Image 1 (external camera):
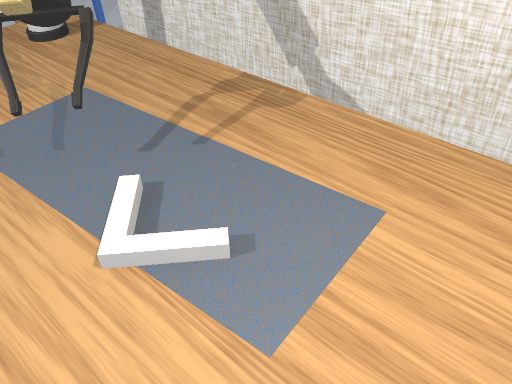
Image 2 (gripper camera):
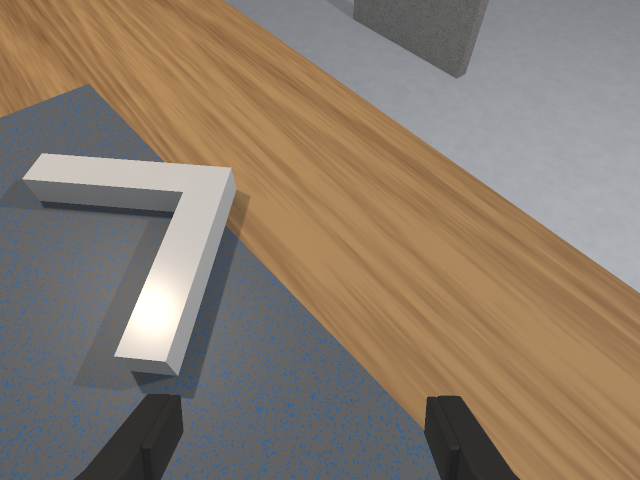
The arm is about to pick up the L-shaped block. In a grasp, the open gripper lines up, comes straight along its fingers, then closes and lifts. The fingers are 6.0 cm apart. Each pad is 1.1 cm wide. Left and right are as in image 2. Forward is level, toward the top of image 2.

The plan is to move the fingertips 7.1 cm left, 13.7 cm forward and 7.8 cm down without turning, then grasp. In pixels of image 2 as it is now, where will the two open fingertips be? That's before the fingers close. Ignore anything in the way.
[147, 206] and [245, 207]

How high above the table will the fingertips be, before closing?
1.9 cm

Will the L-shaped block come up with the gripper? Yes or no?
Yes

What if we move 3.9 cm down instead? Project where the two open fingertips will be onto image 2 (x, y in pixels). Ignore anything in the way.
[215, 442] and [400, 443]

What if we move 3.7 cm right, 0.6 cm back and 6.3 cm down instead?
[328, 473] and [492, 474]
